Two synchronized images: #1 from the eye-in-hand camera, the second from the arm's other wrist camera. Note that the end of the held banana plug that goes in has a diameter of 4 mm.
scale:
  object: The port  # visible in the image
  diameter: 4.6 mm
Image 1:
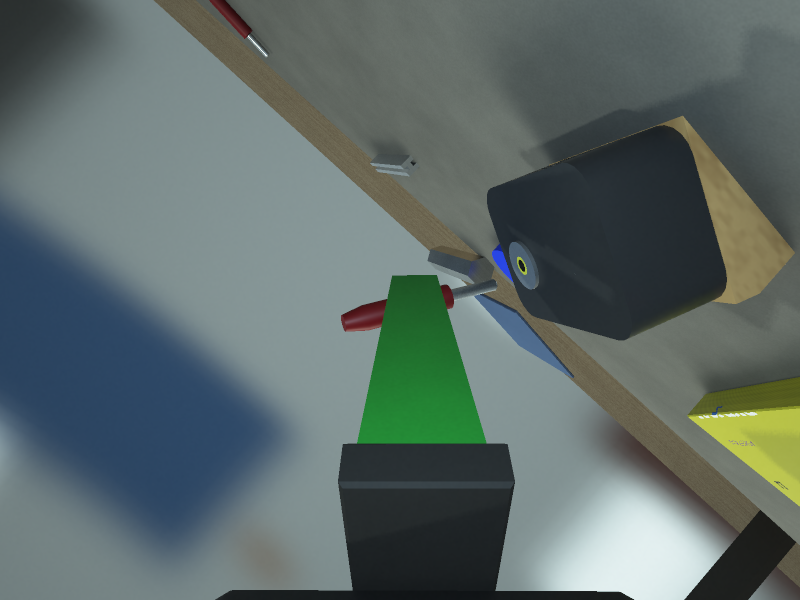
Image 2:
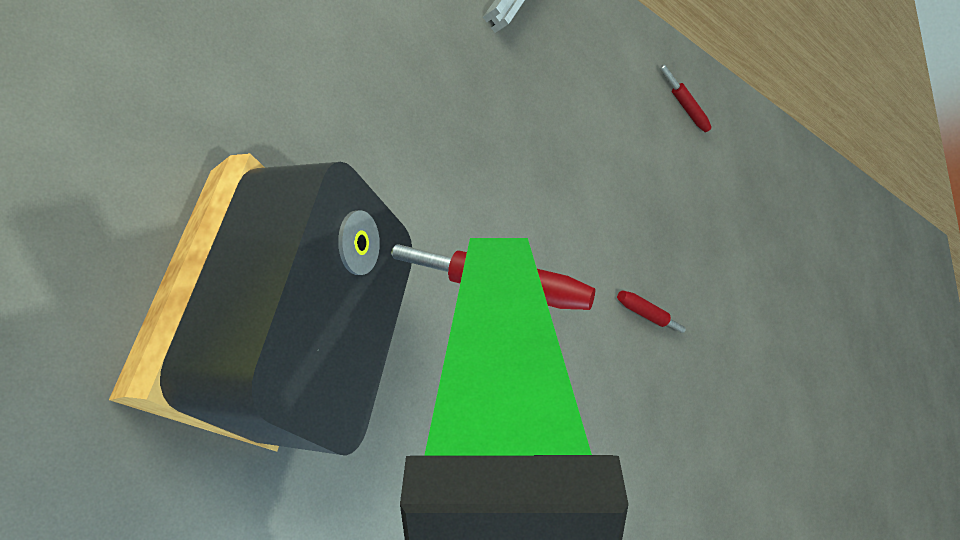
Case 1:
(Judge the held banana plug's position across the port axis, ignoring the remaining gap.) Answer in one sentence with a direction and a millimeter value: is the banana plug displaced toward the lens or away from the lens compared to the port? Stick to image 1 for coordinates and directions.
It is displaced 3.4 mm toward the lens.

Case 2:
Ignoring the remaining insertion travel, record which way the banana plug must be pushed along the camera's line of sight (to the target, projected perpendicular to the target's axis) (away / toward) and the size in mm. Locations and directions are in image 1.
Away, 3.4 mm

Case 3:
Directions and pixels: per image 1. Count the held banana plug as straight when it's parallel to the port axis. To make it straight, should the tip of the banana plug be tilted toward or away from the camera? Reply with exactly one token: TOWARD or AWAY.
TOWARD

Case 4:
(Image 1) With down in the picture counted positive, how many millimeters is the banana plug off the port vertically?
2.4 mm

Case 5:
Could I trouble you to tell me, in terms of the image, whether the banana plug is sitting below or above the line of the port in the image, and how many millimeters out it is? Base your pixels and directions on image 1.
Below, 2.4 mm

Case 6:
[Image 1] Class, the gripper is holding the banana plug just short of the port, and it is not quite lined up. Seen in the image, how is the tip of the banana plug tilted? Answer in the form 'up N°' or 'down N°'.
down 7°

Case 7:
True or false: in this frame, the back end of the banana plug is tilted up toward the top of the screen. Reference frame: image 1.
True
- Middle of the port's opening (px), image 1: (521, 265)
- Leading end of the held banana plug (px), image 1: (495, 284)
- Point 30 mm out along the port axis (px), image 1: (444, 297)
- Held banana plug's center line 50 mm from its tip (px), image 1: (356, 320)
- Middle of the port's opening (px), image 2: (361, 242)
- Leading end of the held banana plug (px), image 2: (394, 251)
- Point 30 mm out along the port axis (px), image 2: (458, 241)
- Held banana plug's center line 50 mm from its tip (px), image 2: (575, 295)
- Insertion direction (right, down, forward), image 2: [-0.91, 0.00, 0.42]
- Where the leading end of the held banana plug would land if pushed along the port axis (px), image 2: (354, 251)
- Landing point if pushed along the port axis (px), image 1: (527, 270)

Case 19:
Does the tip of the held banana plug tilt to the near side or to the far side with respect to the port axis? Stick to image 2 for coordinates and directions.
Near side
